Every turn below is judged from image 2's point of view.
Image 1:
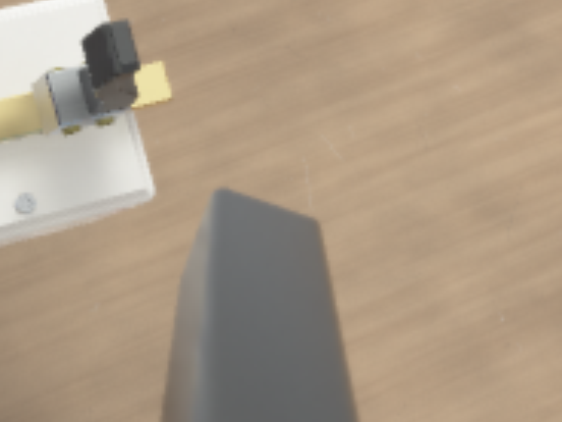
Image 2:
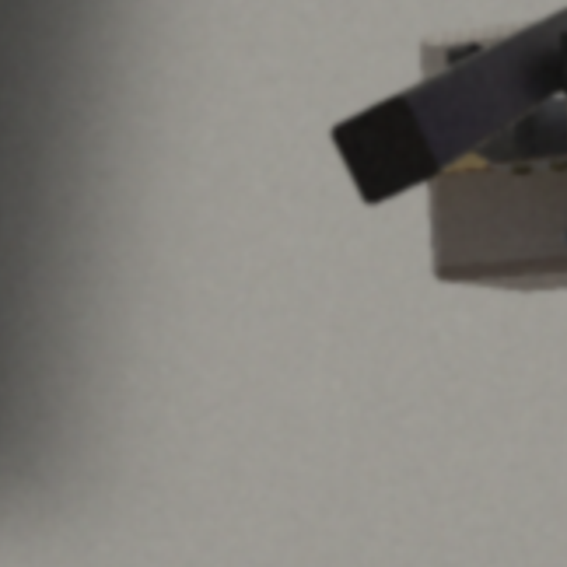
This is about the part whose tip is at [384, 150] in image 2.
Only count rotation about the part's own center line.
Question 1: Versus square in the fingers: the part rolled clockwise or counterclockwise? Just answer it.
Counterclockwise
